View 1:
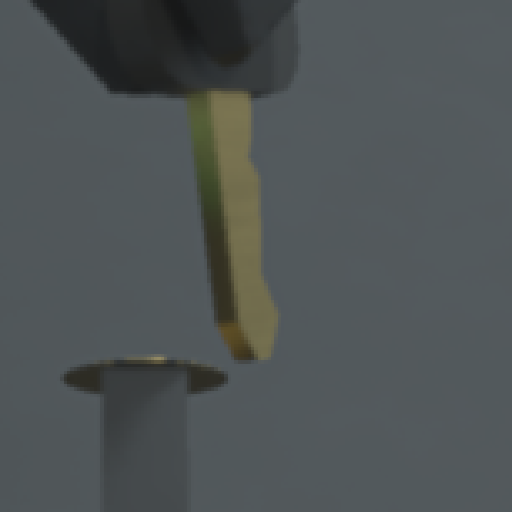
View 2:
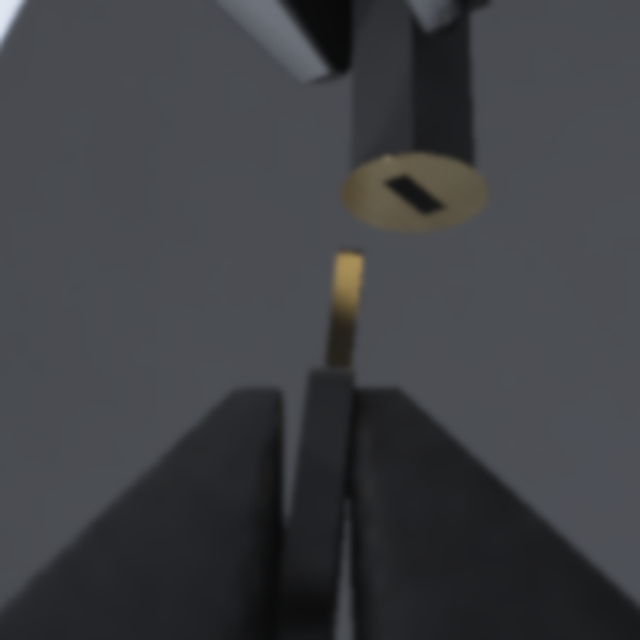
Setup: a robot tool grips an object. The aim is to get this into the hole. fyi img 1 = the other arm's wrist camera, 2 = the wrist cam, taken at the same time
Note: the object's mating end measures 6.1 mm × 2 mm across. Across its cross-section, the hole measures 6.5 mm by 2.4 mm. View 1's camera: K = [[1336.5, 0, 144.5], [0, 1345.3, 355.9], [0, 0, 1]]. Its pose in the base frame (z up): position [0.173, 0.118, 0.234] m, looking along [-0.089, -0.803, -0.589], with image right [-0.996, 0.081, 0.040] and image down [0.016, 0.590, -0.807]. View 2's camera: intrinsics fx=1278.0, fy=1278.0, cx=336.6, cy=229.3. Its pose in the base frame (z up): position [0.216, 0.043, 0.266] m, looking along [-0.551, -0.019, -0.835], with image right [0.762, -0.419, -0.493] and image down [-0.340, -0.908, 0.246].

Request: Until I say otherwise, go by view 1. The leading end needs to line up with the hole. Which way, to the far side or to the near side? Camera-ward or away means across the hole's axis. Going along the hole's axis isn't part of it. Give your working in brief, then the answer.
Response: View 1: leading end at (253, 360), hole at (145, 379)
View 2: leading end at (351, 257), hole at (415, 194)
Let g be the gap along the axis, d the offset away from view 1's camera, and s the offset to the right in view 1
s ≈ 8.0 mm
In view 1 it looks 1.5 mm out along the axis: 0.97 g - 0.23 d + 0.01 s = 1.5
In view 2 it looks 5.3 mm out along the axis: 0.85 g + 0.45 d + 0.26 s = 5.3
Solving: g = 2.2 mm, d = 3.0 mm
Final answer: Near side
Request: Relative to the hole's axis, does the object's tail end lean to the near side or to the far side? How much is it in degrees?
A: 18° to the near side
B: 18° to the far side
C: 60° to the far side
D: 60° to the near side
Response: A
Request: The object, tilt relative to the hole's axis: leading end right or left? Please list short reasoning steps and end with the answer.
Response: Leading end at (253, 360)
20 mm back along its center line: (218, 91)
If it were straight, that would be at (248, 111)
The difference has a component of 31.7 px left
At about 13.12 px/mm, that's 31.7 / 13.12 = 2.4 mm
Its tail end leans asin(2.4 / 20) = 7° that way, so its leading end points right
Final answer: Right
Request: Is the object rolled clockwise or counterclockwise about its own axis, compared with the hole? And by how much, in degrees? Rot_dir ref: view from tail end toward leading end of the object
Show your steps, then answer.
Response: Across its leading end, its midline runs from (242, 360) to (264, 359)
Matched to the hole, that would run from (240, 361) to (266, 358)
So it's rolled about 36° clockwise
Final answer: Clockwise, 36°
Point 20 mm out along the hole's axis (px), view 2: (417, 426)
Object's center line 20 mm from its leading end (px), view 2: (330, 440)
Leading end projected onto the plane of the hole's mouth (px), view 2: (352, 235)
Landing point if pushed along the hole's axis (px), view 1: (253, 388)
